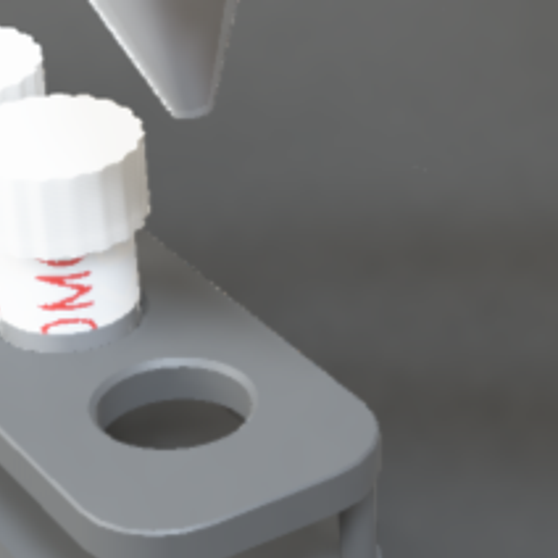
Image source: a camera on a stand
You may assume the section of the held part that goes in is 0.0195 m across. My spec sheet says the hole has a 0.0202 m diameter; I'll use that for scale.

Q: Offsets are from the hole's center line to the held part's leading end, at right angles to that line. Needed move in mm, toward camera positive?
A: -6 mm
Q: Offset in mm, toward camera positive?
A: 6 mm
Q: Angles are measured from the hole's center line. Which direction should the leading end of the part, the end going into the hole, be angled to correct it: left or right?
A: left
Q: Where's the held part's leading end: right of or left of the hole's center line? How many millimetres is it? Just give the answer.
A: 5 mm right
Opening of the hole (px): [173, 402]
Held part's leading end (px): [192, 109]
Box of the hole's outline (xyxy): [95, 360, 251, 446]
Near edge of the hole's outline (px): [176, 445]
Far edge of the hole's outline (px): [170, 361]
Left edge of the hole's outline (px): [95, 408]
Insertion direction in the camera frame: [0.04, 0.79, 0.62]
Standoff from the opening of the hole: 44 mm
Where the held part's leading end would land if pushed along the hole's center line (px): [214, 426]
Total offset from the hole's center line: 8 mm
